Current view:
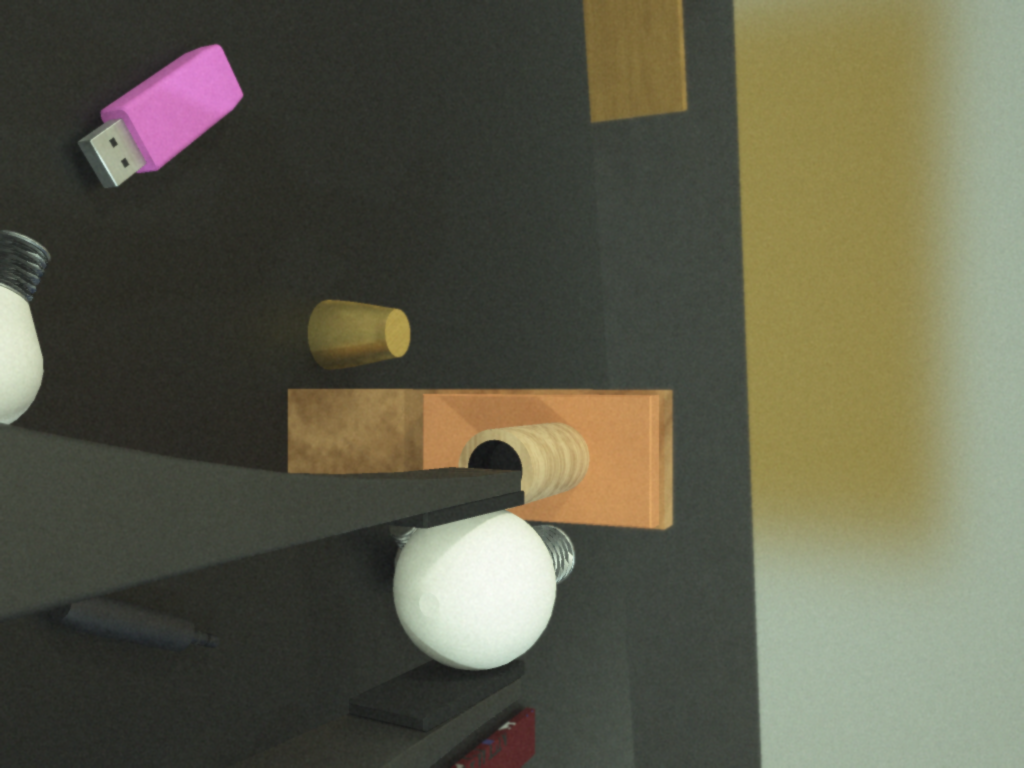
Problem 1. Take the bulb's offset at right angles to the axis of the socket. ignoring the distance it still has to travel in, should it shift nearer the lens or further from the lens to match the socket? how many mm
further from the lens, 14.7 mm
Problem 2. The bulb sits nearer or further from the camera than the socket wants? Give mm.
Nearer, 14.7 mm.
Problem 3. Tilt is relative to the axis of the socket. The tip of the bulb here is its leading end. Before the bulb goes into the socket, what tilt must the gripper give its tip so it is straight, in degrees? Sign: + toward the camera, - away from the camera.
-5°
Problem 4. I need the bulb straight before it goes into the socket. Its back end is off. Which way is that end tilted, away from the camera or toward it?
Away from the camera.
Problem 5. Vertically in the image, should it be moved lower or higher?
Higher
